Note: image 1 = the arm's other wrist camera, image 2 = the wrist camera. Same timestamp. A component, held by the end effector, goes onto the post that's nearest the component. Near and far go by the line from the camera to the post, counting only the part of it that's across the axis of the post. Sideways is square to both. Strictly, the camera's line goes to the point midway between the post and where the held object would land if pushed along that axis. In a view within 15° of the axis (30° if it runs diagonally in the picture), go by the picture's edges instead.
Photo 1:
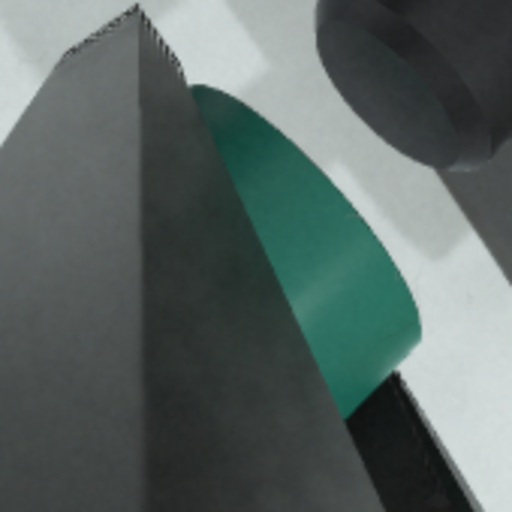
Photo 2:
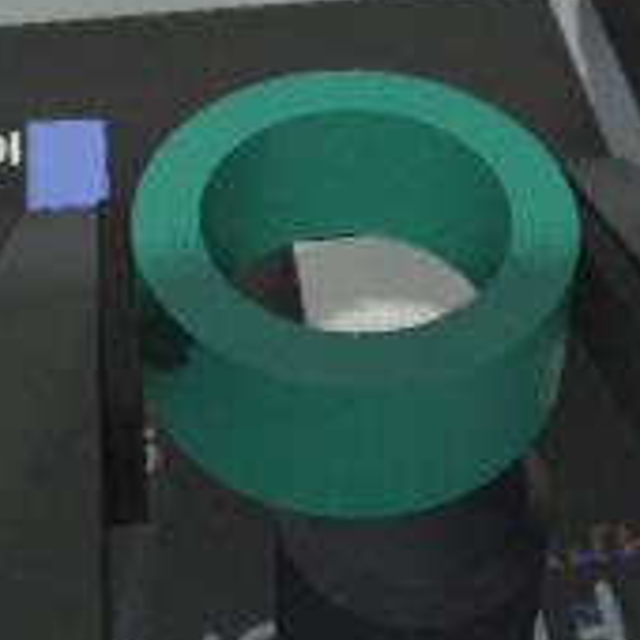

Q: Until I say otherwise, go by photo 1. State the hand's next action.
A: Shift the component 2.2 mm up in the image and 5.9 mm toward the camera. Then push it straight on.

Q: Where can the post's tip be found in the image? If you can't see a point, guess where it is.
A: [384, 95]

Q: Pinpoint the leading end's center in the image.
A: [297, 215]

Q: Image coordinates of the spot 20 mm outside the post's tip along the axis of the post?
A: [228, 246]

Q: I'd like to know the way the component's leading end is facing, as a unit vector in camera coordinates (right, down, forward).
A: [0.72, -0.59, 0.36]

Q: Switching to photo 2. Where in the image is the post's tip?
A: [414, 482]

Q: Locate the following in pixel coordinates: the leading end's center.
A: [350, 340]

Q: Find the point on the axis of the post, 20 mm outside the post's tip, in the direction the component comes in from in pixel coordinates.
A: [428, 304]

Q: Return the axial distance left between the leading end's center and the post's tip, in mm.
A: 12.0

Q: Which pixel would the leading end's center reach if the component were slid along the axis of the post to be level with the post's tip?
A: [346, 442]

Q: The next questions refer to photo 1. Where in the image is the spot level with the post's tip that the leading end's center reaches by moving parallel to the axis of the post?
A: [385, 129]
